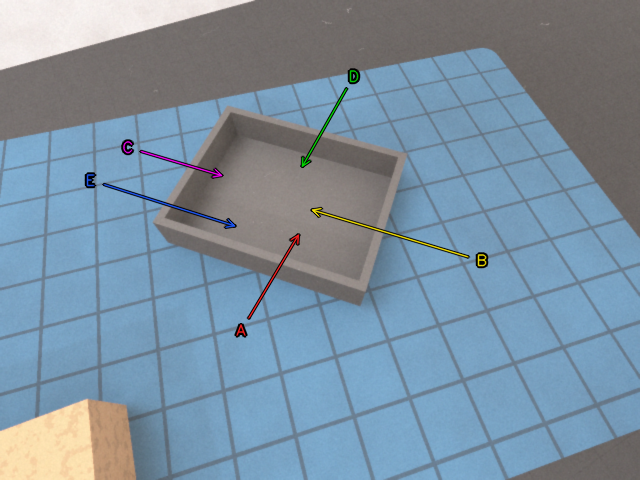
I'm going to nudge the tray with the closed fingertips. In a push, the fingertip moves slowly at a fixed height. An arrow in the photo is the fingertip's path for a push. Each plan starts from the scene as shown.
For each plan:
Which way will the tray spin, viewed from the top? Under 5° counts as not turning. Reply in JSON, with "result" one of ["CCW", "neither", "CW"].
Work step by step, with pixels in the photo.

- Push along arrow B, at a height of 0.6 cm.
Center of mass: (288, 201)
Path: (468, 256) to (312, 210)
The line of the push goes through the center of mass.
That leaves almost no lever to turn it.
Answer: {"result": "neither"}

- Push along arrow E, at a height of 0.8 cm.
Center of mass: (288, 201)
Path: (104, 184) to (234, 225)
Looking along the push, its line passes 2.4 cm right of the center of mass.
Pushing on the right turns it counterclockwise.
Answer: {"result": "CCW"}
